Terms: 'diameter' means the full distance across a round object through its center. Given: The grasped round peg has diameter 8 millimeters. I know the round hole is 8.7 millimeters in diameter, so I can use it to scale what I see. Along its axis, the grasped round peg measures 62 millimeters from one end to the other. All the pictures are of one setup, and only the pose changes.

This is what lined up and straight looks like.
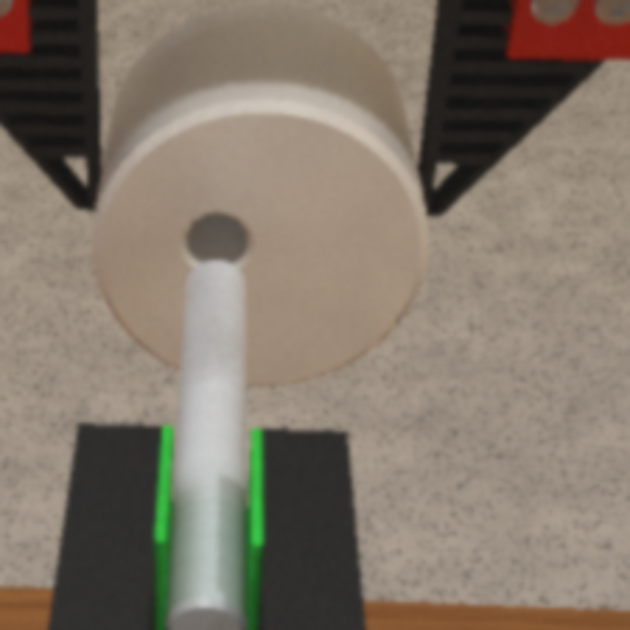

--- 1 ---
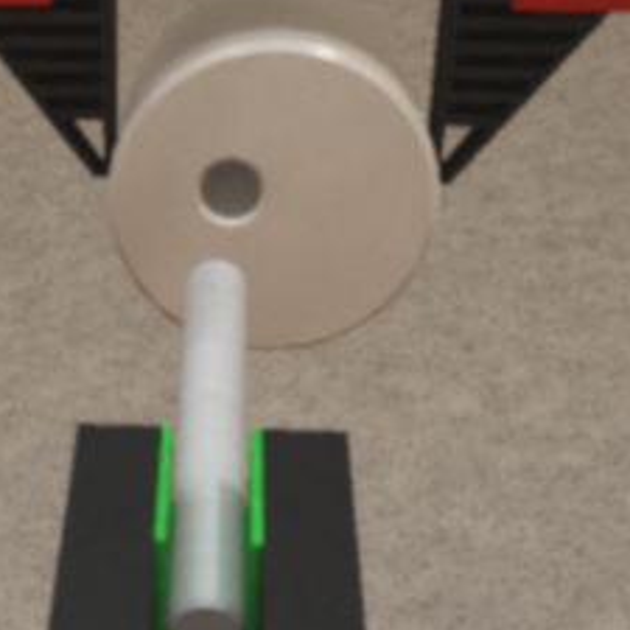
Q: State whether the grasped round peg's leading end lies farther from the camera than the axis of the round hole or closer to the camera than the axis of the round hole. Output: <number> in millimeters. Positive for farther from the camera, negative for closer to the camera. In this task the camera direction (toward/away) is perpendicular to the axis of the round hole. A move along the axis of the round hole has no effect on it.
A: 7

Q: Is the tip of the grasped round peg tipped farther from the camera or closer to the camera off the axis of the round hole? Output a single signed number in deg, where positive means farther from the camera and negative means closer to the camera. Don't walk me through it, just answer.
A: -9

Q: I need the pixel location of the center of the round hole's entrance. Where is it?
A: [231, 192]

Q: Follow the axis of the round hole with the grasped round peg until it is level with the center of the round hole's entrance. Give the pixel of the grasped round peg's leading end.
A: [218, 235]

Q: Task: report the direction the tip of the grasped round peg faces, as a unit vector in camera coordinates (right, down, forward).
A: [0.07, -0.61, 0.79]

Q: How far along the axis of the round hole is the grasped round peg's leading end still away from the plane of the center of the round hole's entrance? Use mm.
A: 16 mm

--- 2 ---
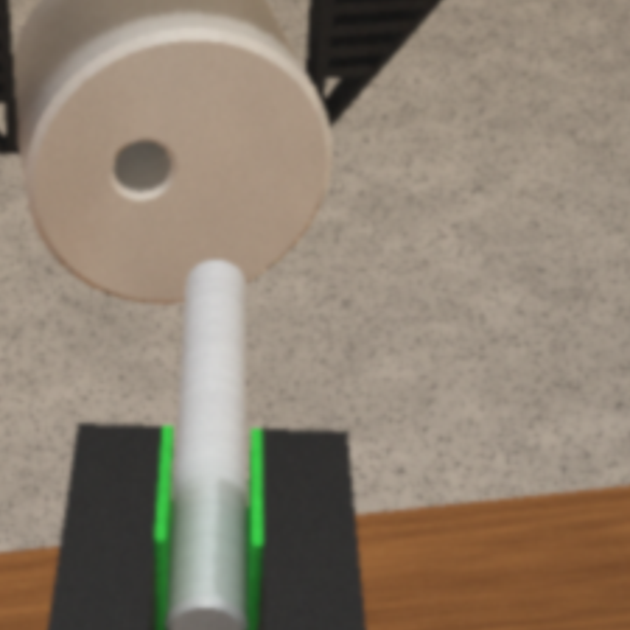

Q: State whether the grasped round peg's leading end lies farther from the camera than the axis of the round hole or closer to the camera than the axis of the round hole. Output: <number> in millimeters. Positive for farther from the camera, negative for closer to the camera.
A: 2

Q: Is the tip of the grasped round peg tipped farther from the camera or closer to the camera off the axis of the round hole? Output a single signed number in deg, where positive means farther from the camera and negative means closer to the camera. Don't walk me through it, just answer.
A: 4

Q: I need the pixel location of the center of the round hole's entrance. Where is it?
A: [143, 169]

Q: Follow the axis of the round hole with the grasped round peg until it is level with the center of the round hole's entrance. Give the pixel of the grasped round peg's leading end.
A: [178, 171]

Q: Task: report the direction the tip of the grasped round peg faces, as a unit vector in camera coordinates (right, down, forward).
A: [0.07, -0.61, 0.79]

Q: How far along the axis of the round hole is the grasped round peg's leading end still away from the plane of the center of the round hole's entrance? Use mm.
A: 30 mm

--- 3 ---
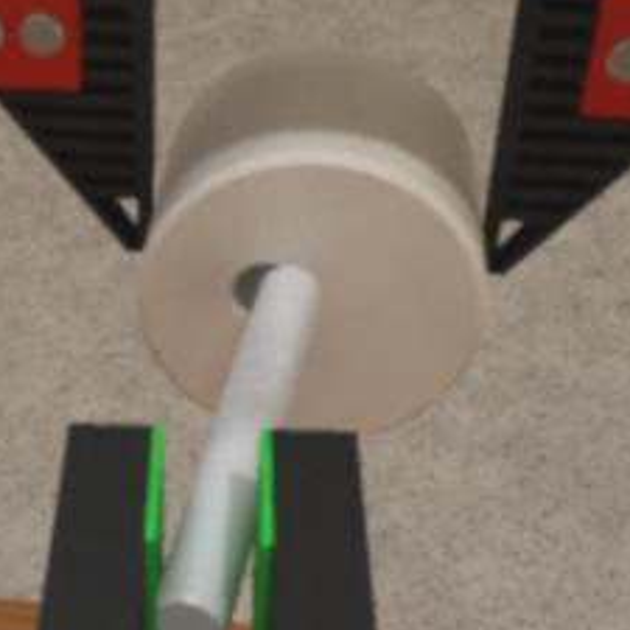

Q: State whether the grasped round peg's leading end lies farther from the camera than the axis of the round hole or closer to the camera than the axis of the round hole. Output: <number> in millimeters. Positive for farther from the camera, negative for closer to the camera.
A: -2

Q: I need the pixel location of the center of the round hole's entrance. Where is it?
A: [265, 295]

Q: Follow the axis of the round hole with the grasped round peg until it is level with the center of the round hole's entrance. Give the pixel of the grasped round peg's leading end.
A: [291, 287]

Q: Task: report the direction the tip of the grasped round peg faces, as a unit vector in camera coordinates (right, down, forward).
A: [0.26, -0.59, 0.76]

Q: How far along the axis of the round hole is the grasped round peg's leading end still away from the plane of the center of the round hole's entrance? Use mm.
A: 1 mm
